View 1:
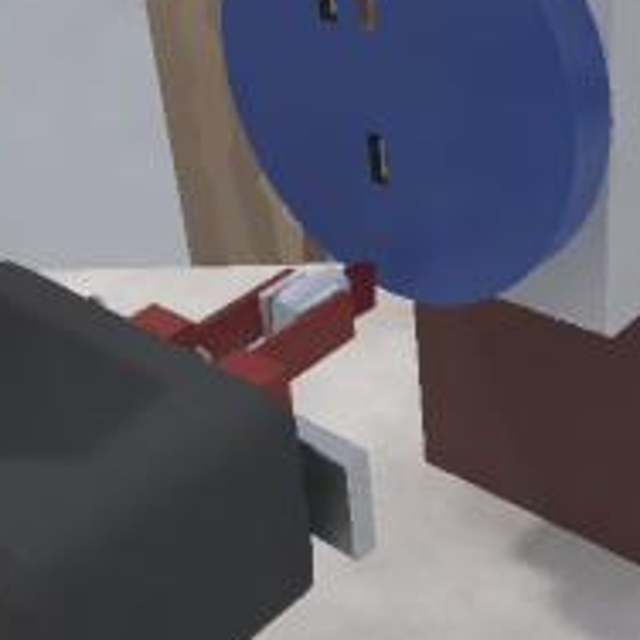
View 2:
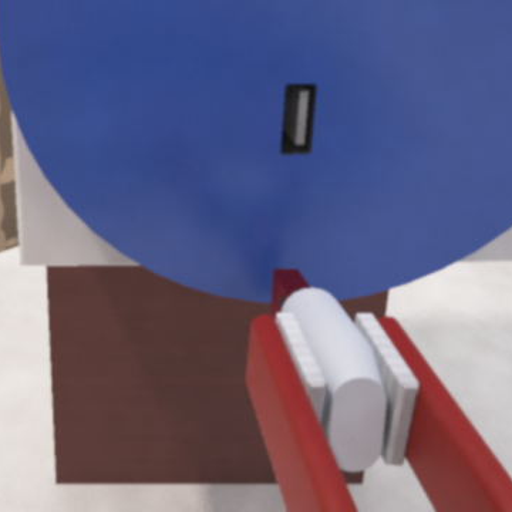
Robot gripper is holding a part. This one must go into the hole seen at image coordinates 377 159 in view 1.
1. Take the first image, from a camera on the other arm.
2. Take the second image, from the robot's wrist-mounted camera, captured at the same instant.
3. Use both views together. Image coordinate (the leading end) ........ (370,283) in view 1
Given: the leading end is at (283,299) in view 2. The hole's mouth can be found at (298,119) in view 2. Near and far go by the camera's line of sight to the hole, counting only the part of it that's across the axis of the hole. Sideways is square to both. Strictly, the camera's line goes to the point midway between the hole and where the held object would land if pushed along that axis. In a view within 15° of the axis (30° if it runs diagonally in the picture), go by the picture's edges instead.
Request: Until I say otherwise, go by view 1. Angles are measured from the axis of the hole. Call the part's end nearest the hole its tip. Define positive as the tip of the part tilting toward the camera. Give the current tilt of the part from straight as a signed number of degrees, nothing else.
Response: -4
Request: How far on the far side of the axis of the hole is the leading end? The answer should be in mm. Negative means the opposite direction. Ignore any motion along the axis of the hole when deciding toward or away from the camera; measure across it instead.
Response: 20.7
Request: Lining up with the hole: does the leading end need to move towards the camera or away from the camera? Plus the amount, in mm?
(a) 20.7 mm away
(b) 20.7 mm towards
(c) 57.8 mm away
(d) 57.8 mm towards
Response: b
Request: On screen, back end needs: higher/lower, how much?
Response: Lower, 5°
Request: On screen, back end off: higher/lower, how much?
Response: Higher, 5°
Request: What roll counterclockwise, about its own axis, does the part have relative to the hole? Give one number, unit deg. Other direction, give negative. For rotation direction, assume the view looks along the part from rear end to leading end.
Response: -1
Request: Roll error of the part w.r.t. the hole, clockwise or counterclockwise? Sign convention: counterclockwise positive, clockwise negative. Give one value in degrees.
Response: -1
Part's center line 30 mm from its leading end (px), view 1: (283,326)
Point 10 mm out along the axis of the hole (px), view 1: (349,175)
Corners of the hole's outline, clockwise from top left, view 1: (367,132), (384,136), (388,186), (371,181)
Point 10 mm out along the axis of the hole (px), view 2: (319,141)
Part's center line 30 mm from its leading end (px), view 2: (355,422)
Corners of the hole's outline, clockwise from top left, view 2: (285,83), (317,83), (310,154), (280,154)
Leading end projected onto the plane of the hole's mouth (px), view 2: (275,283)
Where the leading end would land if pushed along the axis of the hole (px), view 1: (382,275)
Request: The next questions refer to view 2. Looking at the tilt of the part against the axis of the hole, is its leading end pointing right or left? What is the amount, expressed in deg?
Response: Left, 4 degrees
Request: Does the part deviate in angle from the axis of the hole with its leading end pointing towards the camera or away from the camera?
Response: Away
